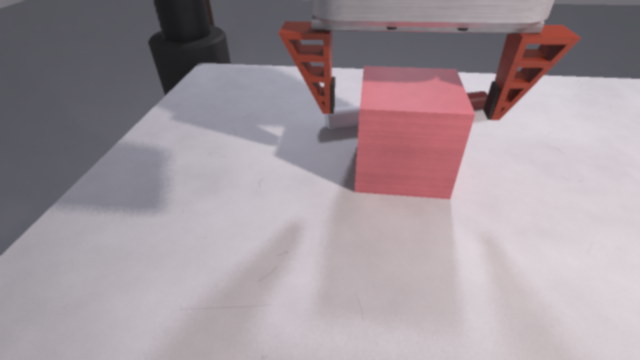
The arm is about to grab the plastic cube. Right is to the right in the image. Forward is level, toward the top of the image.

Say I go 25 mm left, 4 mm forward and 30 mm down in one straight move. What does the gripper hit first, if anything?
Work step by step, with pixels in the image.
Path of the gripper's tip: (408, 112) to (365, 149)
Height above the table: 45 mm to 15 mm
After 25 mm, a finger hits the plastic cube at (450, 134).
Answer: The plastic cube
